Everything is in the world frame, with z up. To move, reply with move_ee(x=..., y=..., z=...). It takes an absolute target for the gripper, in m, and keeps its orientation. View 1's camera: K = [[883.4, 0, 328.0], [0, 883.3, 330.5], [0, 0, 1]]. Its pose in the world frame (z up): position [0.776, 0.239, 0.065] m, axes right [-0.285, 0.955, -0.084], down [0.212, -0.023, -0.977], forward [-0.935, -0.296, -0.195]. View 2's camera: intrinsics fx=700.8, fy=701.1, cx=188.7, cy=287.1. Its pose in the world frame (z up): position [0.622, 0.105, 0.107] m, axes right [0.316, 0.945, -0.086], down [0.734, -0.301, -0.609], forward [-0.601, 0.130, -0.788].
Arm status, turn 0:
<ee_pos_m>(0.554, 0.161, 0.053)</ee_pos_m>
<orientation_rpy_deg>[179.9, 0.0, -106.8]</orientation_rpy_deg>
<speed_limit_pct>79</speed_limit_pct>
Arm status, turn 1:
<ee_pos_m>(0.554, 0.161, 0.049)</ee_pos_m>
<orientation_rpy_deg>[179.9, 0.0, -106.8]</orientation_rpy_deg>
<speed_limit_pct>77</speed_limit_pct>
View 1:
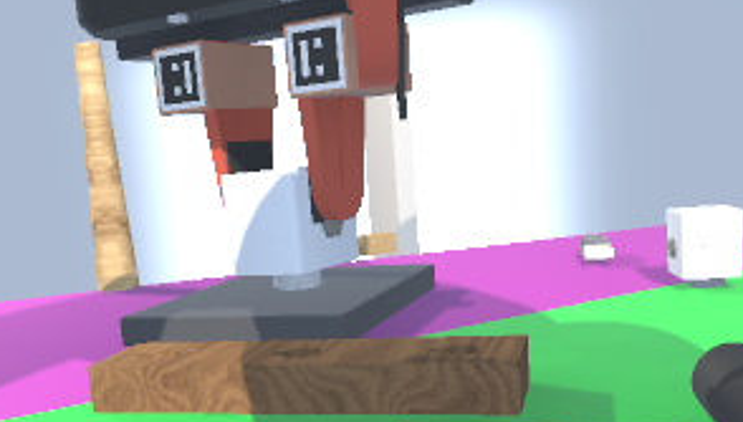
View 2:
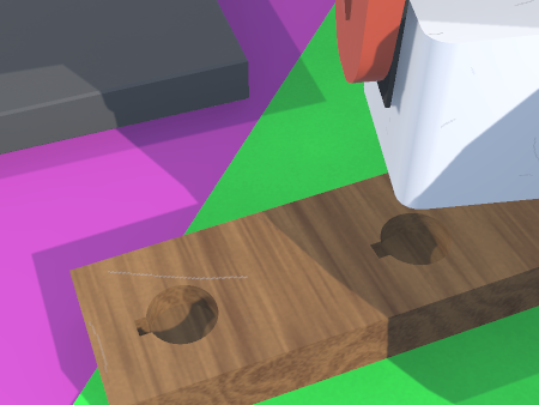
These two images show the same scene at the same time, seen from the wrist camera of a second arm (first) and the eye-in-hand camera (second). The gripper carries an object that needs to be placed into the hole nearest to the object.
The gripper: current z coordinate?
0.049

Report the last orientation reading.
[179.9, 0.0, -106.8]

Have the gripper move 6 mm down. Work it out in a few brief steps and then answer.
Now at (0.554, 0.161, 0.049)
Move by (0.000, 0.000, -0.006)
x: 0.554 + 0.000 = 0.554
y: 0.161 + 0.000 = 0.161
z: 0.049 - 0.006 = 0.043
=> move_ee(x=0.554, y=0.161, z=0.043)

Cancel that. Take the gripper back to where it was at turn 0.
move_ee(x=0.554, y=0.161, z=0.053)
